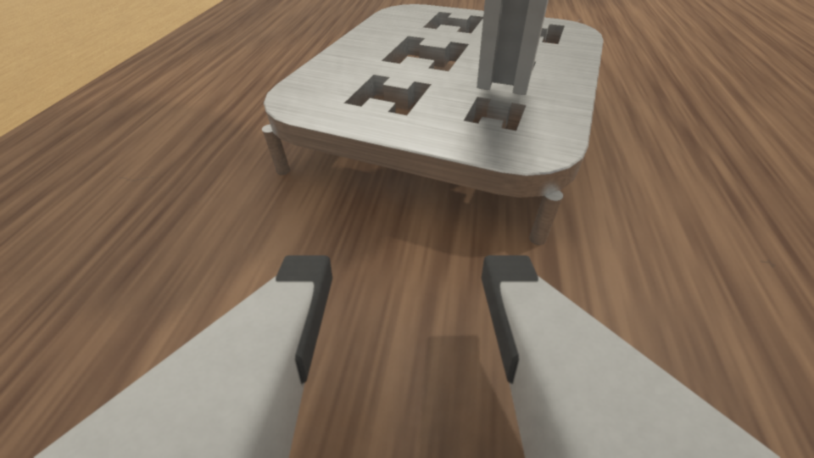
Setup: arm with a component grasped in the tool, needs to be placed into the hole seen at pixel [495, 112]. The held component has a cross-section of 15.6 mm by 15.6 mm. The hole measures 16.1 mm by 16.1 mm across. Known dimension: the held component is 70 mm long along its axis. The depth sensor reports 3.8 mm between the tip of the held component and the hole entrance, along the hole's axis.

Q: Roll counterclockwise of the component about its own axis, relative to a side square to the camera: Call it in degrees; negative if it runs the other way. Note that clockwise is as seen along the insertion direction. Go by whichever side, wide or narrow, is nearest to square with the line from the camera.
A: -5
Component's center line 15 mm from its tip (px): x=512, y=34

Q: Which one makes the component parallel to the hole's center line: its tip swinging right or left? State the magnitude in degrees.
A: 1° left

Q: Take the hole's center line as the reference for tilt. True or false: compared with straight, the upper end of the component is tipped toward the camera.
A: True

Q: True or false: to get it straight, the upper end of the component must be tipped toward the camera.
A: False
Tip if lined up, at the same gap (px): x=497, y=101
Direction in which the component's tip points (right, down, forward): [0.07, 0.57, 0.82]

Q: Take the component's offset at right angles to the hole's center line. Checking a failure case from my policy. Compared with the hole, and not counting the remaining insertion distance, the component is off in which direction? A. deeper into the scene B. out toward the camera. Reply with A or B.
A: A

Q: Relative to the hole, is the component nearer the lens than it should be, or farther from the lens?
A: Farther

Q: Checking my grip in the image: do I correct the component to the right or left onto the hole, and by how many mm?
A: Left, 1.2 mm

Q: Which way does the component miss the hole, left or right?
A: right
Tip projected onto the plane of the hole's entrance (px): x=503, y=90
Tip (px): x=505, y=79
